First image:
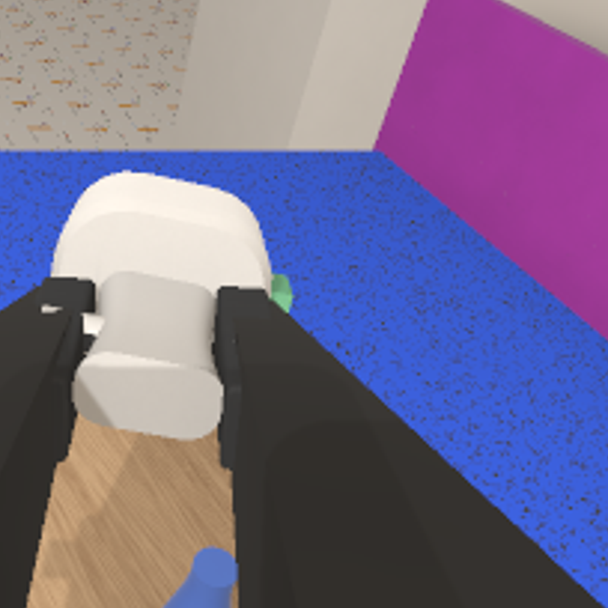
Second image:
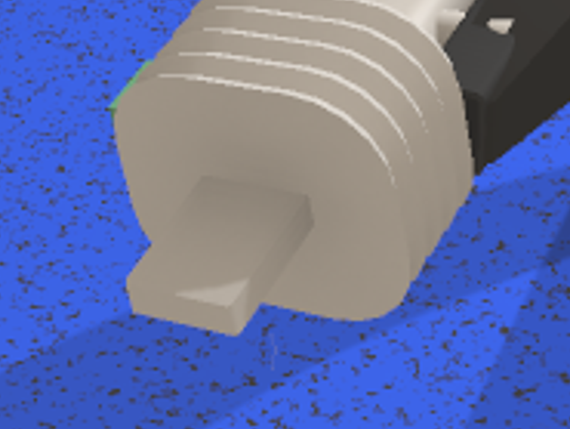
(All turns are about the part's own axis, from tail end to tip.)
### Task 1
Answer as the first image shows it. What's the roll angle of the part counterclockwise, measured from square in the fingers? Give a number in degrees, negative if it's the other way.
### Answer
-8.4
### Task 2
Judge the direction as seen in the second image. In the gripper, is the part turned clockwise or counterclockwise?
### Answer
counterclockwise
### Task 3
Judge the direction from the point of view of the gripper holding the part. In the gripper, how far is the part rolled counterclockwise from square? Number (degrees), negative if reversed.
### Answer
-8.4
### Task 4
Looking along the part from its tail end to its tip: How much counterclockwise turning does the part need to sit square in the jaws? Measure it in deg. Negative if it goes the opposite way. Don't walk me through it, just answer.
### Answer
8.4
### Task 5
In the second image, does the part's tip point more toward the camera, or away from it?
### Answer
toward
